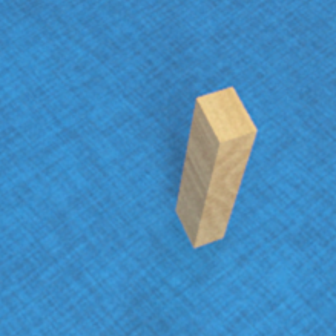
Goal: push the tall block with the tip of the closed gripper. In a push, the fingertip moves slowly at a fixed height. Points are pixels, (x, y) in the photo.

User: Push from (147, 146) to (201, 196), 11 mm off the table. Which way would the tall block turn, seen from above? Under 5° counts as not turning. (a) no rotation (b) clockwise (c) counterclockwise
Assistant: b
